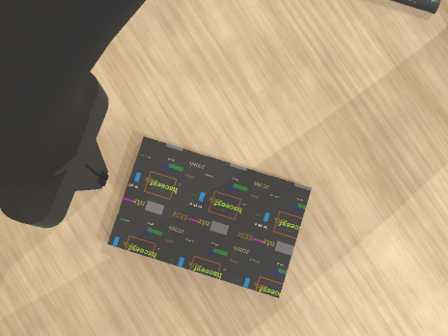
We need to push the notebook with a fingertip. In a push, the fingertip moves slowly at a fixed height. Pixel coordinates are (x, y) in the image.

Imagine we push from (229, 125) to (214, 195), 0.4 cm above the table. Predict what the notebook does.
It slides along with almost no turn.

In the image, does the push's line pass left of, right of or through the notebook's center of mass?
Through it

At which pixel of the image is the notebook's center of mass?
(210, 216)

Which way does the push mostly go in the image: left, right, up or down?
down
